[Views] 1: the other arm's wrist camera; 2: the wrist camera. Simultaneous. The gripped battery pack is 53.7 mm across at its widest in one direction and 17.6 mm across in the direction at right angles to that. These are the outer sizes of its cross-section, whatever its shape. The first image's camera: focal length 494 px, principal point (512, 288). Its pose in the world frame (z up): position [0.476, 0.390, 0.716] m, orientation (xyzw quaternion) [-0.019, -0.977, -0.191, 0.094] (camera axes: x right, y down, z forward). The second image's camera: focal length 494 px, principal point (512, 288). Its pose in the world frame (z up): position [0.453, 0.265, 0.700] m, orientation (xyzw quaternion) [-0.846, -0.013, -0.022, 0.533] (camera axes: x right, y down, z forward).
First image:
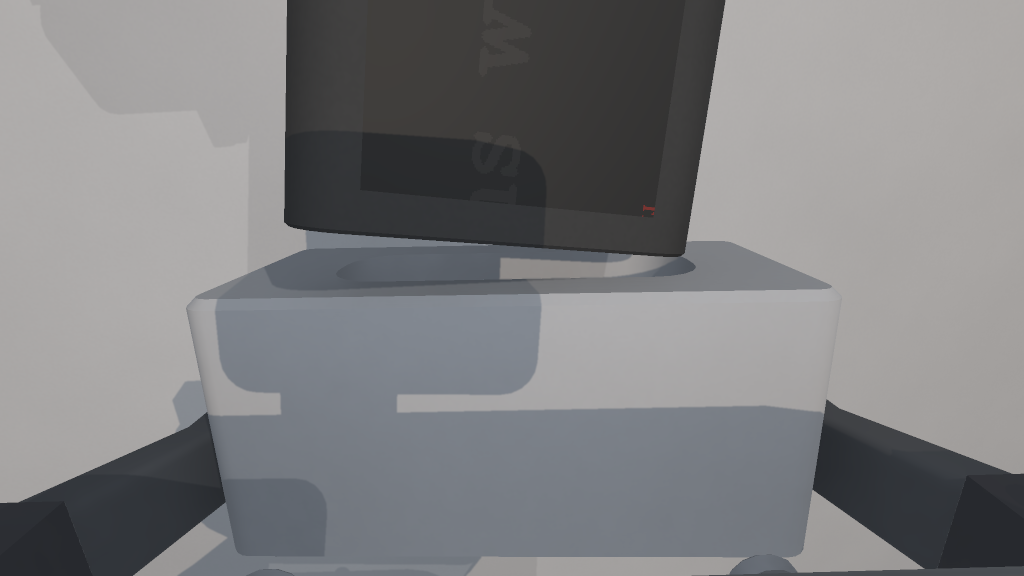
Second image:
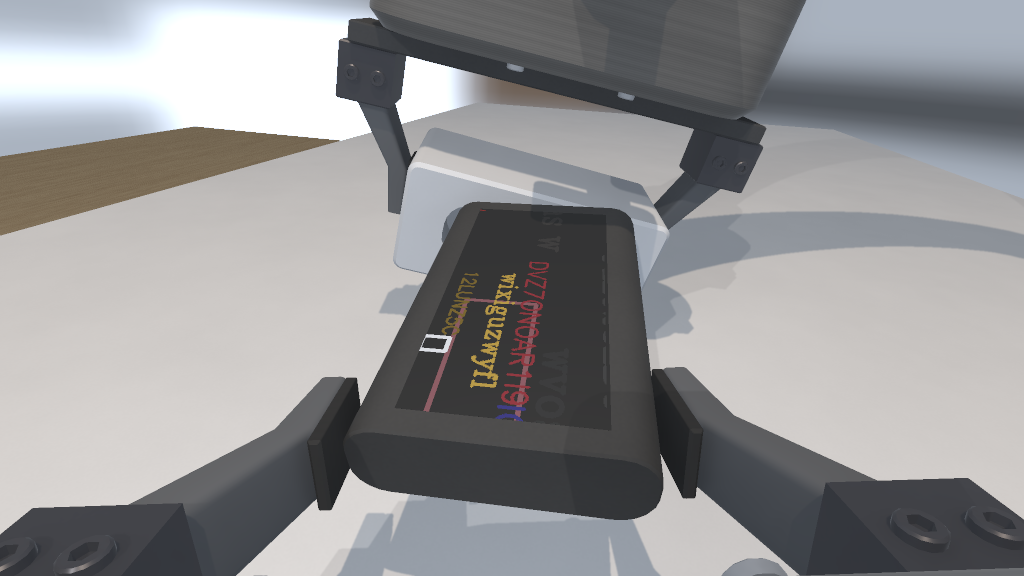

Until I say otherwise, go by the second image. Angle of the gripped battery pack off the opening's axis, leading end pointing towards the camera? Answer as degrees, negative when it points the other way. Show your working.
If it were straight, the gripped battery pack would be seen about 26° from end-on
It's seen about 29° from end-on
Its tail end leans 29 - 26 = 3° further from the camera, so its leading end points nearer to the camera
Answer: 3

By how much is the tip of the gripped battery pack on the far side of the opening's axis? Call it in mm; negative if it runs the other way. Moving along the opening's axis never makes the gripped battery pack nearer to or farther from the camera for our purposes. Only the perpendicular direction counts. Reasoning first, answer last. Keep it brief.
The second image: leading end at (543, 230), opening at (527, 249)
The first image: leading end at (498, 238), opening at (514, 264)
Let g be the gap along the axis, d the offset away from the second image's camera, and s the offset to the right in the second image
s ≈ 5.5 mm
In the second image it looks -5.6 mm out along the axis: 0.48 g + 0.88 d - 0.03 s = -5.6
In the first image it looks 3.5 mm out along the axis: 0.98 g + 0.2 d - 0.07 s = 3.5
Solving: g = 5.9 mm, d = -9.4 mm
Answer: -9.4

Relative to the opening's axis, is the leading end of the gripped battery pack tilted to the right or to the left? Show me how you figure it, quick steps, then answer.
Leading end at (543, 230)
50 mm back along its center line: (523, 337)
If it were straight, that would be at (554, 330)
The difference has a component of 31.6 px to the left
At about 4.49 px/mm, that's 31.6 / 4.49 = 7.0 mm
Its tail end leans asin(7.0 / 50) = 8° that way, so its leading end points to the right
Answer: right

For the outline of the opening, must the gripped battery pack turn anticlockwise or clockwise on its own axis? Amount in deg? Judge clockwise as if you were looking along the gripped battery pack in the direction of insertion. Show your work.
Across its leading end, its midline runs from (459, 225) to (631, 235)
Matched to the opening, that would run from (460, 204) to (624, 255)
So it's rolled about 16° anticlockwise
Answer: clockwise, 16°

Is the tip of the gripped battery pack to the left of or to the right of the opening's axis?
right

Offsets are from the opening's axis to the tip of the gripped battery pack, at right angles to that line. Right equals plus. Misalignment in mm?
5.5 mm

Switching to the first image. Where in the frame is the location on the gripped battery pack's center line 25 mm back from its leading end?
(516, 45)

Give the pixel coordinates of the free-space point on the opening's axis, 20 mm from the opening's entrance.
(511, 134)

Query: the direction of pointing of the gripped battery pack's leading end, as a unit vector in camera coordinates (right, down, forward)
[-0.10, 0.98, 0.18]

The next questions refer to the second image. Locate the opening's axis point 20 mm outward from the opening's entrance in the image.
(528, 281)

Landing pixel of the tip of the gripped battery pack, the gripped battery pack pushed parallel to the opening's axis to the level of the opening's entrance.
(542, 222)

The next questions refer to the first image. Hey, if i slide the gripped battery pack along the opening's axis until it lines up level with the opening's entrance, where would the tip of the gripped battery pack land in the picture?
(499, 280)
